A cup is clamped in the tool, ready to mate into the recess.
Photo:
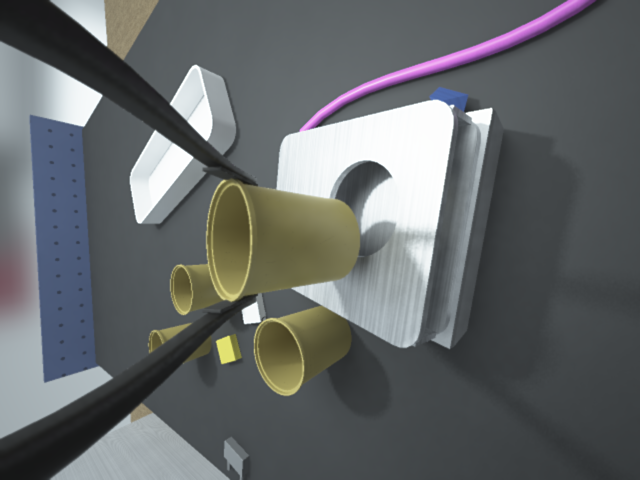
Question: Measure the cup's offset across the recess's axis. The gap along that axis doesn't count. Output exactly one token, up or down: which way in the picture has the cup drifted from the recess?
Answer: down
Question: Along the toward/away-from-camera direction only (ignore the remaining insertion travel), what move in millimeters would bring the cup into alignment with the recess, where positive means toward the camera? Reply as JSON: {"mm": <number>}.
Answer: {"mm": 10}
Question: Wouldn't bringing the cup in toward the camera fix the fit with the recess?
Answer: Yes
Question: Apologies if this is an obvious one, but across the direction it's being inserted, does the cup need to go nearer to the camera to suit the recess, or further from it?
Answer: nearer
